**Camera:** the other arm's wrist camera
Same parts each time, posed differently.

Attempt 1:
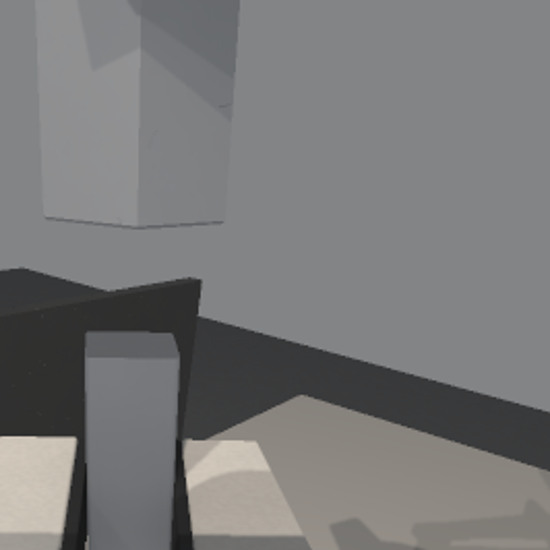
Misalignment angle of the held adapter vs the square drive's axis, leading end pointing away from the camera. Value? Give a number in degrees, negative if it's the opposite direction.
0
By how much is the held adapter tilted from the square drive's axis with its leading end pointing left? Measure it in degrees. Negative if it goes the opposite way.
0
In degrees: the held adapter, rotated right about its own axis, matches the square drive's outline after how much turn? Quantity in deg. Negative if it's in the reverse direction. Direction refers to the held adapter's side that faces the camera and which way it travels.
0

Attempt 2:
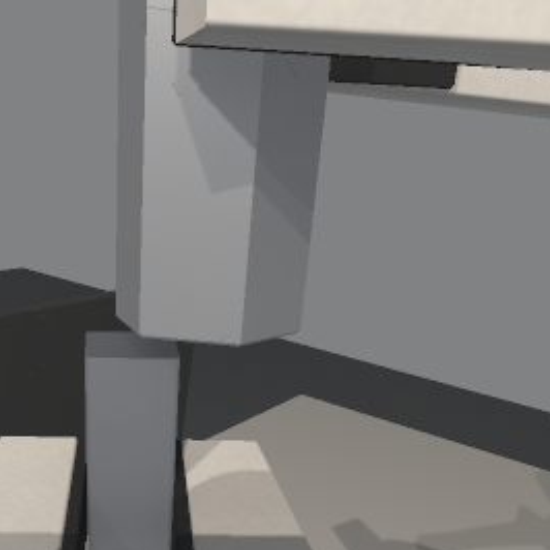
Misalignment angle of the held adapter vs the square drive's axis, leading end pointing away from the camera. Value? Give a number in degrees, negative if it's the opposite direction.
-3
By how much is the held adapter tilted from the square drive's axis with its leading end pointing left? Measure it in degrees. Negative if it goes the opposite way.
0
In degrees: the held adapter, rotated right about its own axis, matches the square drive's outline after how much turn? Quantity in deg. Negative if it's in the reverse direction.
-12

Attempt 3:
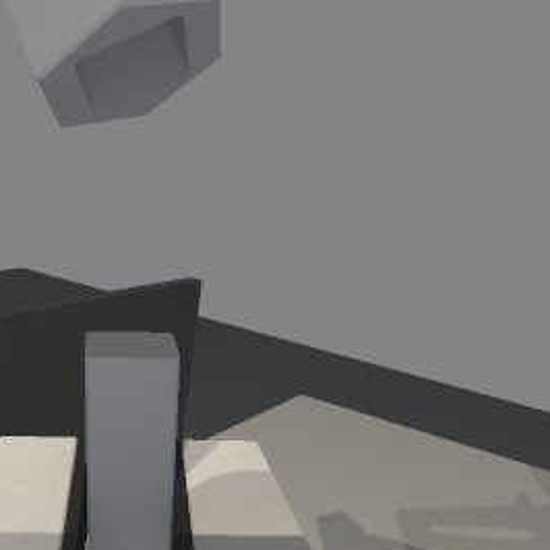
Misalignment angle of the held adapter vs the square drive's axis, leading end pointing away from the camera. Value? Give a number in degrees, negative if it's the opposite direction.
-28
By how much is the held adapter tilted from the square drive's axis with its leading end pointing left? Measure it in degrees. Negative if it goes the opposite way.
-22
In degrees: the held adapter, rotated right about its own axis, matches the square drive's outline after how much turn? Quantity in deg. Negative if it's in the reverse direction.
4

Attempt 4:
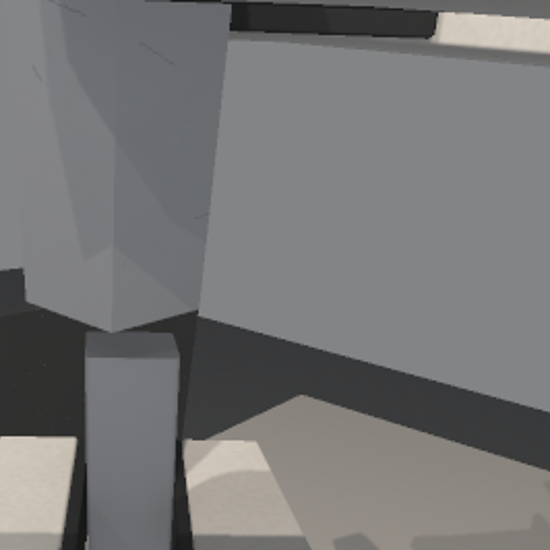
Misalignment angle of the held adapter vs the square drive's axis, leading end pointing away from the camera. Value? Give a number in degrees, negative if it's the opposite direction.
17
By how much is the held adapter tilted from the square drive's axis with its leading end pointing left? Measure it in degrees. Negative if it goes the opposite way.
1
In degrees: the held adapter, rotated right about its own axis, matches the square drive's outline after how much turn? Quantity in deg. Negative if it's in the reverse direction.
2
